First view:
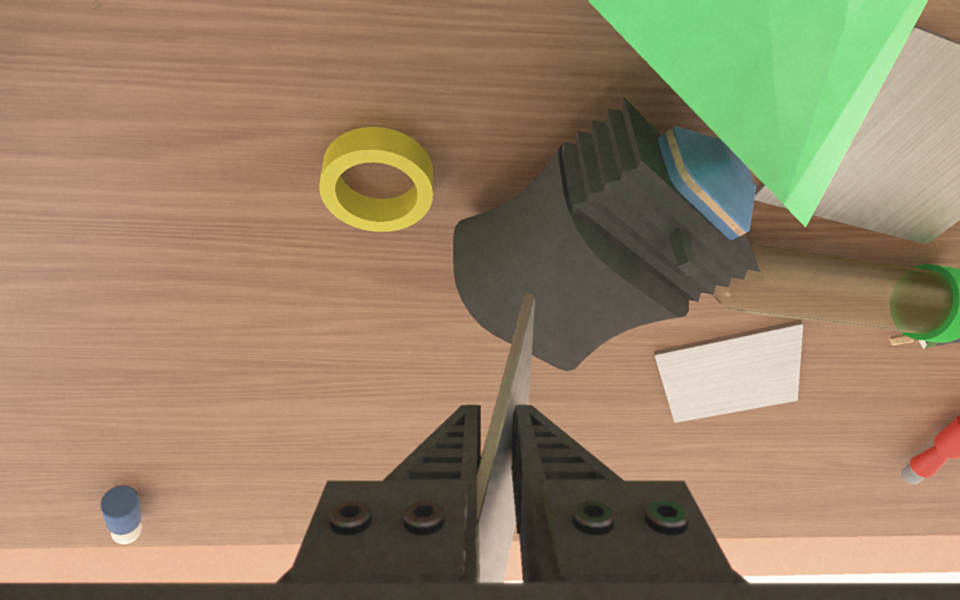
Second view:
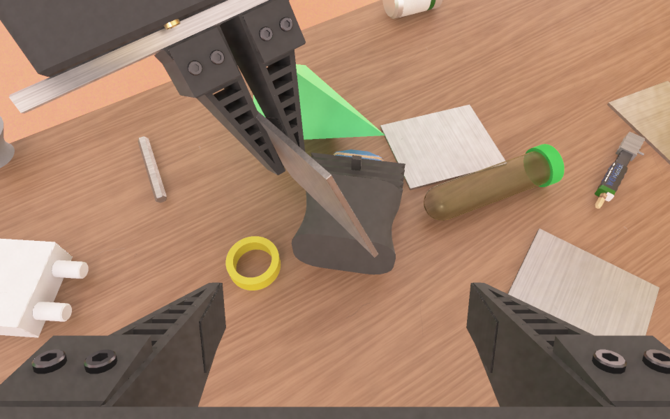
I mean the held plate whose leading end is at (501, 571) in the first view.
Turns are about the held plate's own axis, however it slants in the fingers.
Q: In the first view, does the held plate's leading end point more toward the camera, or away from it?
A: Away

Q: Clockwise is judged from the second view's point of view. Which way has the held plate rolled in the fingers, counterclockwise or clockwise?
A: Counterclockwise

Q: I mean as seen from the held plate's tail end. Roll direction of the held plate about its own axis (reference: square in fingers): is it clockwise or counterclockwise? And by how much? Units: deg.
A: Clockwise, 13°
